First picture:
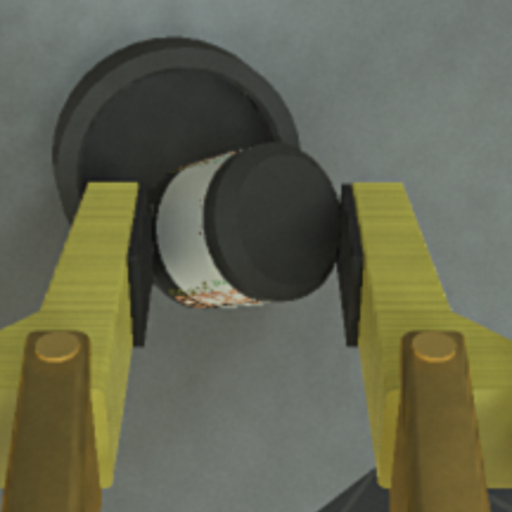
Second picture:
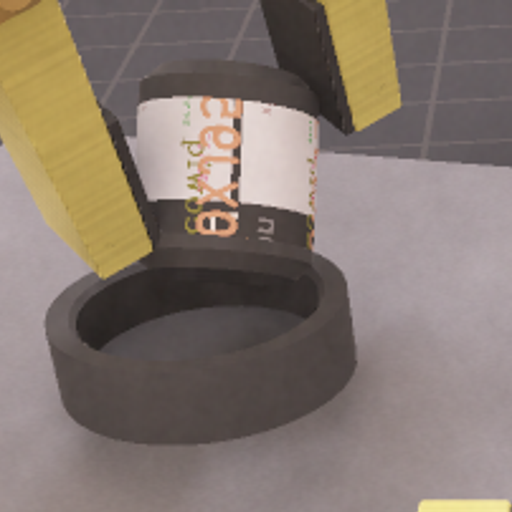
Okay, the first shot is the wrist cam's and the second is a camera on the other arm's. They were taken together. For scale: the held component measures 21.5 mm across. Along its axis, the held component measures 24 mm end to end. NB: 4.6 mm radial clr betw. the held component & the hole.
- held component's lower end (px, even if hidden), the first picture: (192, 238)
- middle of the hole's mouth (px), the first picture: (182, 171)
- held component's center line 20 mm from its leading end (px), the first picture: (271, 223)
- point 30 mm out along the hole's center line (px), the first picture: (225, 235)
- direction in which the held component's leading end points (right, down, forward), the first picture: [-0.57, 0.10, 0.81]
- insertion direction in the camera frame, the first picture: [-0.24, -0.33, 0.91]
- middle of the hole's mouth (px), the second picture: (197, 301)
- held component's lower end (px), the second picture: (222, 276)
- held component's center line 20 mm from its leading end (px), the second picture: (229, 111)
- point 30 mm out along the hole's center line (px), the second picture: (154, 70)
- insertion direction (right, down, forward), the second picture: [0.05, 0.82, 0.57]
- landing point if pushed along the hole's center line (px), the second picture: (230, 323)
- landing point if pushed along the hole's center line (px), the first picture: (185, 224)

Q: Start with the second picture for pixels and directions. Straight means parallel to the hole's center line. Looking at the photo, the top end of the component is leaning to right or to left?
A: right

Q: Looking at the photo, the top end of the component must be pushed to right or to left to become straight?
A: left

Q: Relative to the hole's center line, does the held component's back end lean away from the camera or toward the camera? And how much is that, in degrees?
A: away, 30°

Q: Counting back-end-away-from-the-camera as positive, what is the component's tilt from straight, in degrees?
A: 30 degrees

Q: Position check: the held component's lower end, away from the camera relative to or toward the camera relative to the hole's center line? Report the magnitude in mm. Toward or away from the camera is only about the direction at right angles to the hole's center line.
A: toward, 7.9 mm

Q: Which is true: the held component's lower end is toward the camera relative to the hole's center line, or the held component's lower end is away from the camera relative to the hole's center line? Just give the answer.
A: toward
